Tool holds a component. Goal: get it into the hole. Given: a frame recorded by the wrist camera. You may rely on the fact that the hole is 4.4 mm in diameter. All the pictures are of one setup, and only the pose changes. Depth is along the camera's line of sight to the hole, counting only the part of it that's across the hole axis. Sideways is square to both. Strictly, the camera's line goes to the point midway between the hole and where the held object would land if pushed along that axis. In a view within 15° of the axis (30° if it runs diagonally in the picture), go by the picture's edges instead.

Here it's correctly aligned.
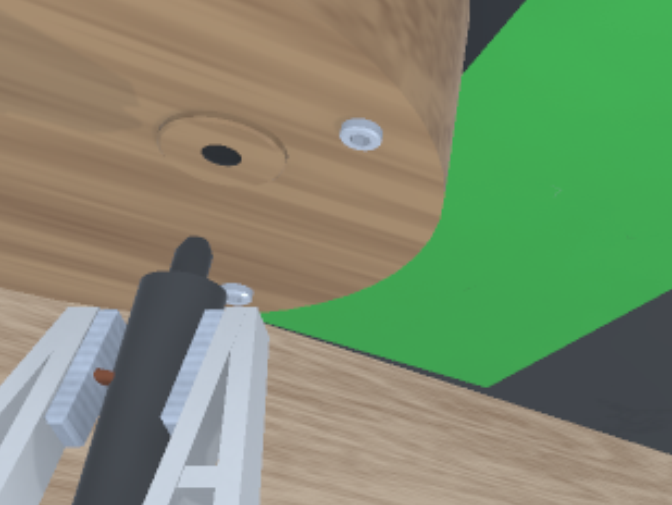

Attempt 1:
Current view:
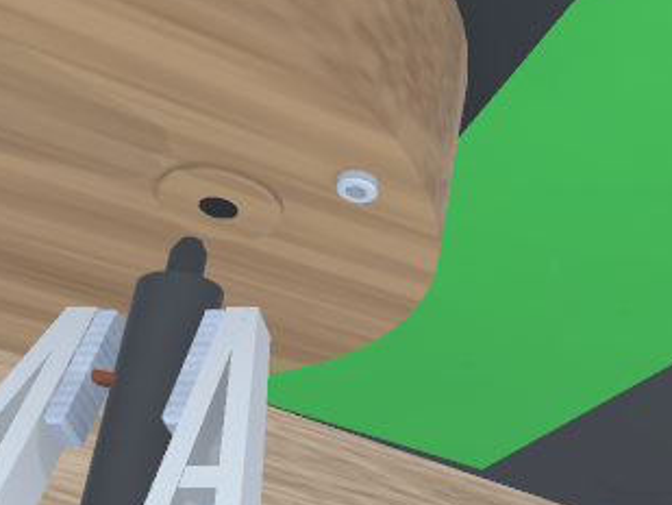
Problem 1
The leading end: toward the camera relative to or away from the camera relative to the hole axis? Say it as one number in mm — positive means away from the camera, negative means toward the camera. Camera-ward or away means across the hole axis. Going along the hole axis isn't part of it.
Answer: -3

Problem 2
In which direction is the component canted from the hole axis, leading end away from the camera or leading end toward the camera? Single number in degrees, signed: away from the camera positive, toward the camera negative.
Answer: -2

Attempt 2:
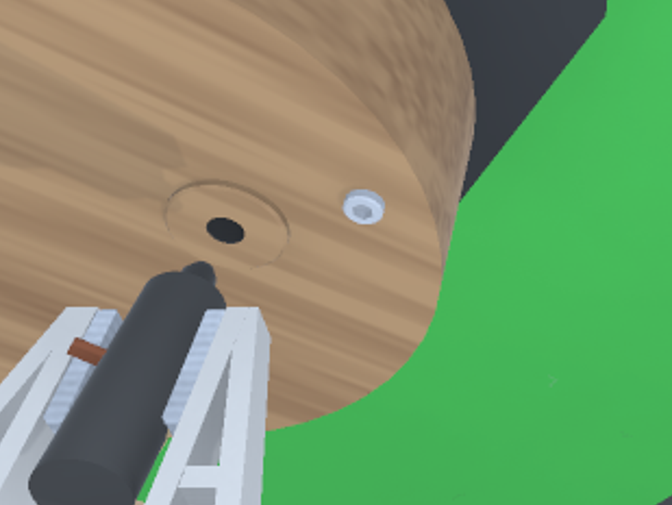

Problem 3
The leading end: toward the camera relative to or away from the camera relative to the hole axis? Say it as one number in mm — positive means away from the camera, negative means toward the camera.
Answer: -1

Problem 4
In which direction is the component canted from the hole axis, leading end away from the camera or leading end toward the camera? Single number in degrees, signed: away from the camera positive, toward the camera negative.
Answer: 9

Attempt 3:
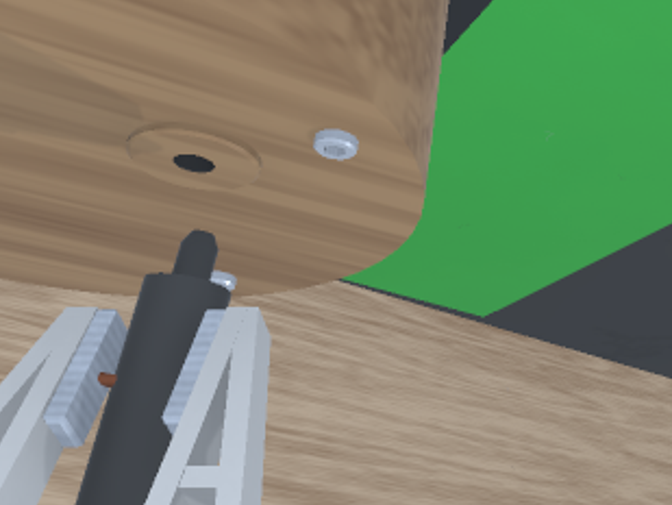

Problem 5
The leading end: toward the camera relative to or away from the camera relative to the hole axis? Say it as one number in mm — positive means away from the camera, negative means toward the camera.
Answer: -2

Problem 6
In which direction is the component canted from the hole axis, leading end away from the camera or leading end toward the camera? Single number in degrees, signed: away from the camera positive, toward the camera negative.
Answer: -6
